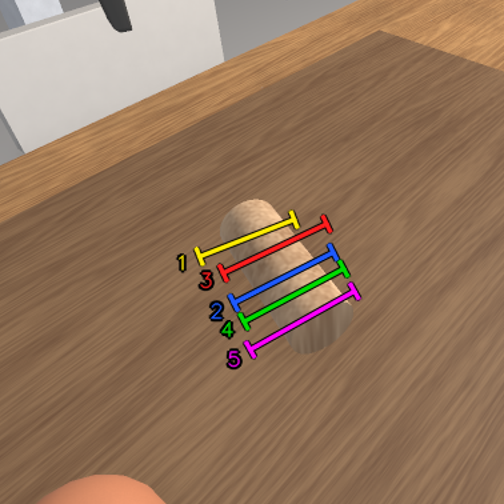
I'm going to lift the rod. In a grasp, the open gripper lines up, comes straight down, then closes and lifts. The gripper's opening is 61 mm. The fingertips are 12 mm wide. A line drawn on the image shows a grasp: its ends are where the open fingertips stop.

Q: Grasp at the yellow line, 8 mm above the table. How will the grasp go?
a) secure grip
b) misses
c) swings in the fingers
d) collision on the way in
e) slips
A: a
